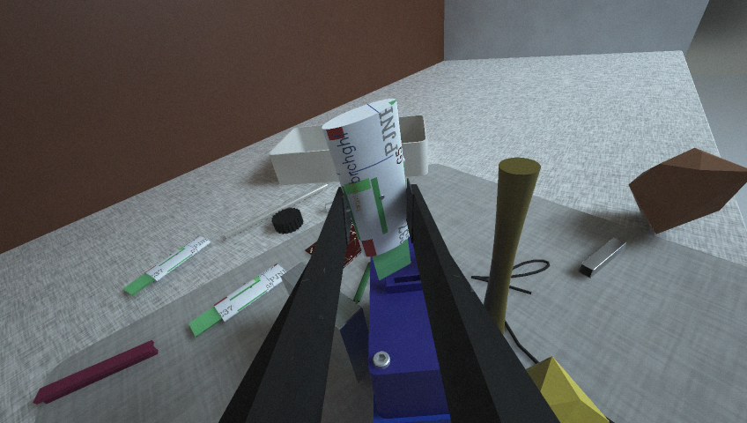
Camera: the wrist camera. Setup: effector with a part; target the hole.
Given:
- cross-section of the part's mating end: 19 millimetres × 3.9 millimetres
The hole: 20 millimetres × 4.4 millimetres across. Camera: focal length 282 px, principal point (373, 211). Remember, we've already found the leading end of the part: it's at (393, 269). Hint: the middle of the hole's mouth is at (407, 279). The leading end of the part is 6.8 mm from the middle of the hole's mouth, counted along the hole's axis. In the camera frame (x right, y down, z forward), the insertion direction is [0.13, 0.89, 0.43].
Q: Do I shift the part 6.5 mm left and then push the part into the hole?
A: Not yet. That move goes the wrong way. Swing the part's back end 2 degrees right and 19 degrees away from the camera, pivoting on its leading end. Twist it 24 degrees clockwise, as seen from its back end. Shift the part 6.5 mm right. Then slide it straight in.
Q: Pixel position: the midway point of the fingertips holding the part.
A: (378, 201)
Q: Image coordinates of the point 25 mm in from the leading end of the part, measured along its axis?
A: (386, 238)
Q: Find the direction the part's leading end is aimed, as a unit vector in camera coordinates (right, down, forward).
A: [0.17, 0.70, 0.70]
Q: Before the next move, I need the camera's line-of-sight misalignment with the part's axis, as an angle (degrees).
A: 34 degrees
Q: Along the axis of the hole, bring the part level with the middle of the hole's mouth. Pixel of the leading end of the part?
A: (394, 279)
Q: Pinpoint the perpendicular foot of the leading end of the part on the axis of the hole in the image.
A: (405, 268)
